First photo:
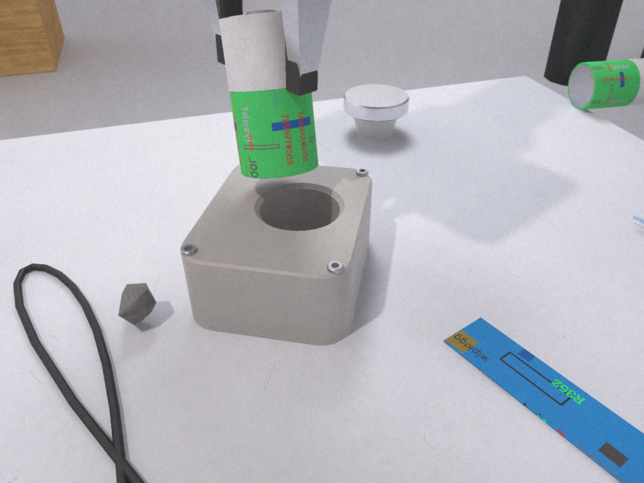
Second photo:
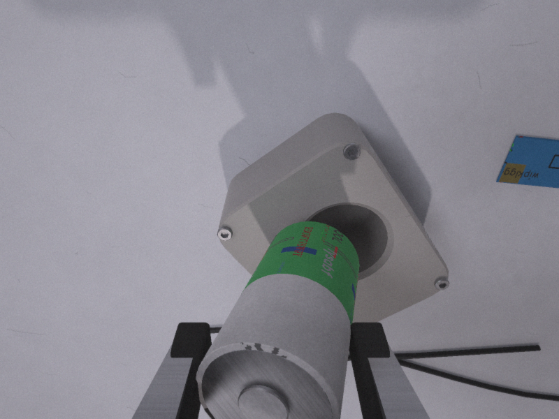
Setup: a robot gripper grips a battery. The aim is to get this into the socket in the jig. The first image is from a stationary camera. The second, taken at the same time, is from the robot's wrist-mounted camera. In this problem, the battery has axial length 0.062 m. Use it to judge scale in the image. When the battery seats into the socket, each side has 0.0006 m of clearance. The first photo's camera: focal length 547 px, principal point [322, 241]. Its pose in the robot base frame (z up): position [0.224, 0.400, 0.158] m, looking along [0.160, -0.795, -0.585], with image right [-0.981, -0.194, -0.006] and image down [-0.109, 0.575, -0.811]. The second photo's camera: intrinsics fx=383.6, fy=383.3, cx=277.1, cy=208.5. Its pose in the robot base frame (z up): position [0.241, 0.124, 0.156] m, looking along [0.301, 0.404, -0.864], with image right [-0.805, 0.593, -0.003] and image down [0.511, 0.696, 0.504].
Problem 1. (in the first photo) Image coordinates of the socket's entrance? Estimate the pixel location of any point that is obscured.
[299, 205]

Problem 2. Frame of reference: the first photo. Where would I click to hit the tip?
[280, 169]

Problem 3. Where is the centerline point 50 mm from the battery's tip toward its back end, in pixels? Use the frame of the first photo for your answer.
[265, 44]

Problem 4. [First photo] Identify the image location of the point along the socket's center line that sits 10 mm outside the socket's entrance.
[298, 184]

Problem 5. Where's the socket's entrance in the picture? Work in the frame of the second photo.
[344, 245]

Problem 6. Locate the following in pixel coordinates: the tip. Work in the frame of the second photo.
[312, 262]

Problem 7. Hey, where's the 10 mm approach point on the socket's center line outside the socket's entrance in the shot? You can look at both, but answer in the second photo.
[348, 261]

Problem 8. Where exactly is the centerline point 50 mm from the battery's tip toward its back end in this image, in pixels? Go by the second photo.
[277, 366]

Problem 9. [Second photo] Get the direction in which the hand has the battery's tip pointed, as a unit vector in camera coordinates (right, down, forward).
[0.26, -0.38, 0.89]

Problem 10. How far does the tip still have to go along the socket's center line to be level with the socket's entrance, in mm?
11.7 mm

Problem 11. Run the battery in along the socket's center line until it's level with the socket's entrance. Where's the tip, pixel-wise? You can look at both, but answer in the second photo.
[310, 243]

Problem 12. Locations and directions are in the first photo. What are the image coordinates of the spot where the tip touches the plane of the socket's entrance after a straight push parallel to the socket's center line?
[281, 192]

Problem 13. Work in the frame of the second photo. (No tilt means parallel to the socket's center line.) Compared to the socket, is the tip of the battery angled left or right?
Right.

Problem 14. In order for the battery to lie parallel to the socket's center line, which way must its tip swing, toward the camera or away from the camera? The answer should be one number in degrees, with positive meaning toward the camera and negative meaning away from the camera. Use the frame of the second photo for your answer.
10

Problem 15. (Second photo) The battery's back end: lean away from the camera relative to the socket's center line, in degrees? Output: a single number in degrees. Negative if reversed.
-10

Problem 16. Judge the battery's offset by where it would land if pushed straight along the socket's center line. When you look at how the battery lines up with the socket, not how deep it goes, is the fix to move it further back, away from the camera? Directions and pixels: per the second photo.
Yes

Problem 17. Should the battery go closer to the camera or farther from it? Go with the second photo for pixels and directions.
Farther

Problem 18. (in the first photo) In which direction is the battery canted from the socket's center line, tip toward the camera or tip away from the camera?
toward
